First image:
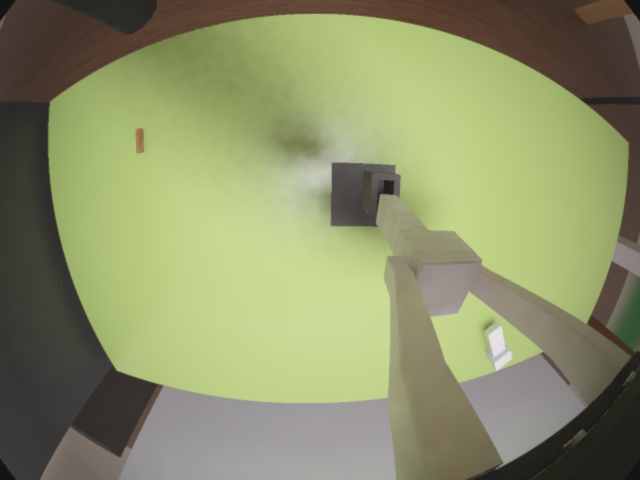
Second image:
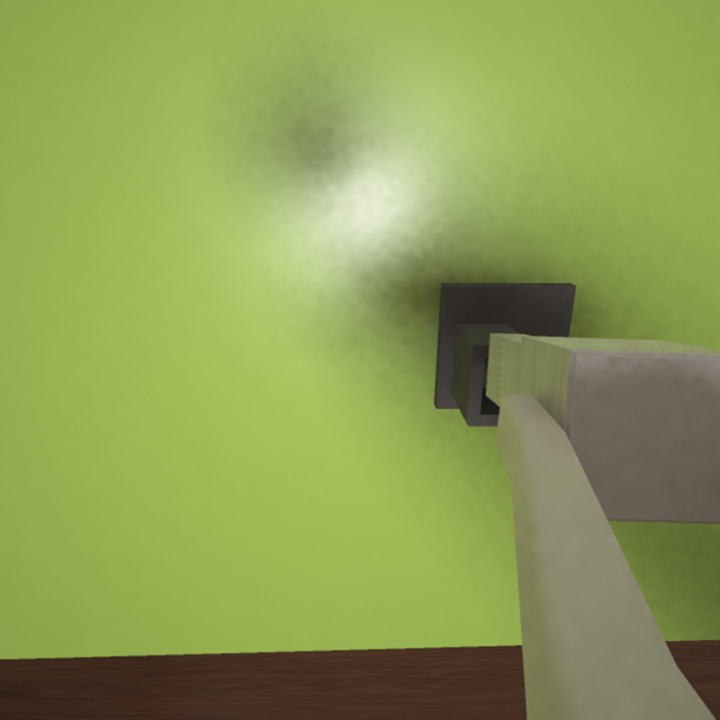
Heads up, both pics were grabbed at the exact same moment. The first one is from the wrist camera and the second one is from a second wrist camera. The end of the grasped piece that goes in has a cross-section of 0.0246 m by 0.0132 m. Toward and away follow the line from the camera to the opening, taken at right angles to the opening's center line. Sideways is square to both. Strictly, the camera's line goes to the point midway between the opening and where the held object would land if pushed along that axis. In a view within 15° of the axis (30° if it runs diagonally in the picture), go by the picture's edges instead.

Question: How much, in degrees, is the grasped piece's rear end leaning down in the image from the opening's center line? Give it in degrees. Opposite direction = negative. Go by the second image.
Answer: -11

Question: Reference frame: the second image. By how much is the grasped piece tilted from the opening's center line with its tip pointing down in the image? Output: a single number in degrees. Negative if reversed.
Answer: +11

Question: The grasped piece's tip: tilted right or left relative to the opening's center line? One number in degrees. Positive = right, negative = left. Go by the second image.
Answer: +1

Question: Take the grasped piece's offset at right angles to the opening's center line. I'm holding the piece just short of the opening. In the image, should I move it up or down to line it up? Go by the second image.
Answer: down

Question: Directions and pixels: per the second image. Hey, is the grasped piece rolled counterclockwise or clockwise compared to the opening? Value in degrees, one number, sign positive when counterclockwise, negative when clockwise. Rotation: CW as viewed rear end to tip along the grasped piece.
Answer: -2

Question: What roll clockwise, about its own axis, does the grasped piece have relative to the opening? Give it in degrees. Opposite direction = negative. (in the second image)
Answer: +2

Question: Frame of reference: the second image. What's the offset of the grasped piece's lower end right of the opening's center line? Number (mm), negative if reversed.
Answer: +0.2
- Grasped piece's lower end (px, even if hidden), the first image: (385, 208)
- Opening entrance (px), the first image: (385, 195)
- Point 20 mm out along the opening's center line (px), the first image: (393, 199)
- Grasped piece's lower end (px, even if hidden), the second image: (504, 364)
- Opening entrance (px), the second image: (499, 386)
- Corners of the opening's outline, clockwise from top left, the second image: (485, 357), (519, 357), (512, 414), (480, 414)
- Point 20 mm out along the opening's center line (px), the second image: (515, 407)
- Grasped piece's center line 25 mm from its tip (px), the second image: (525, 375)
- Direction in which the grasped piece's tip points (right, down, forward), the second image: [0.00, -0.14, 0.99]
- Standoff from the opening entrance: 2.4 mm
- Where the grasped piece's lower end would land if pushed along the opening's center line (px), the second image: (502, 362)
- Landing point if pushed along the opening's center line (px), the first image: (384, 208)
